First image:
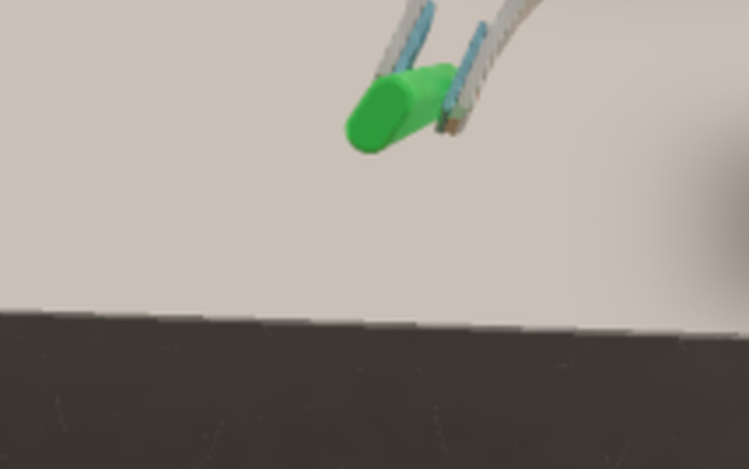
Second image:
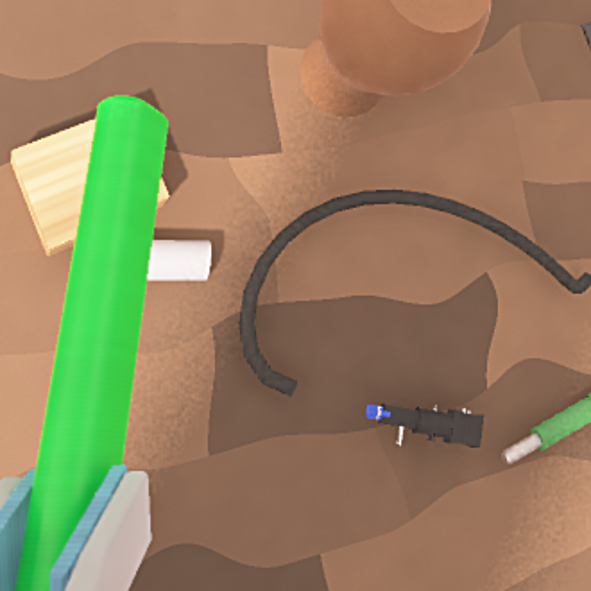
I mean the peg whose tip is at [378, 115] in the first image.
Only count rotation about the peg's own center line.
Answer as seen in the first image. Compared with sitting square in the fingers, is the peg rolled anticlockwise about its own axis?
No
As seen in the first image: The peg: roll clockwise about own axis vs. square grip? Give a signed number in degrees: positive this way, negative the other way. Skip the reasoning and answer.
12.1
